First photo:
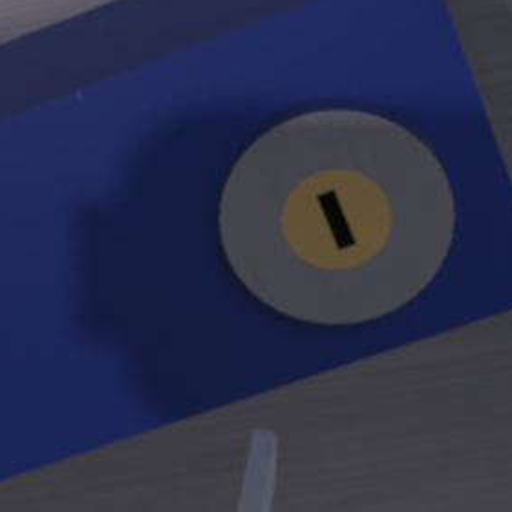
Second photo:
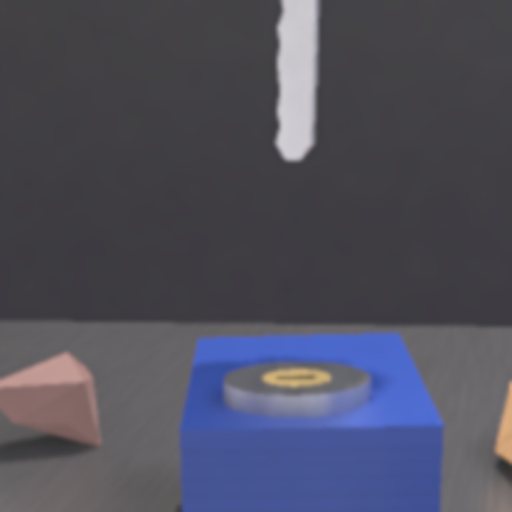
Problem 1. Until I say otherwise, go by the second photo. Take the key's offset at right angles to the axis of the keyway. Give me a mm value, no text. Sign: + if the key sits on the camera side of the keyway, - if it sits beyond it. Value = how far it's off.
-10.1
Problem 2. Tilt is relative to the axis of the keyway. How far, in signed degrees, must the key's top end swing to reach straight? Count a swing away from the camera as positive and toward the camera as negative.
-7°
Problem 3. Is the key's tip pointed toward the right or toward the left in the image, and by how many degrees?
Toward the left, 2°
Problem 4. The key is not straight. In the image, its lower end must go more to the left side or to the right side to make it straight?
right
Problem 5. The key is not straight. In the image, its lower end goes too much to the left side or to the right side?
left
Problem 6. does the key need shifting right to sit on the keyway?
yes
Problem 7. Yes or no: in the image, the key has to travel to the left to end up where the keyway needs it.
No
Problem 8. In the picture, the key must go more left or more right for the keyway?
More right
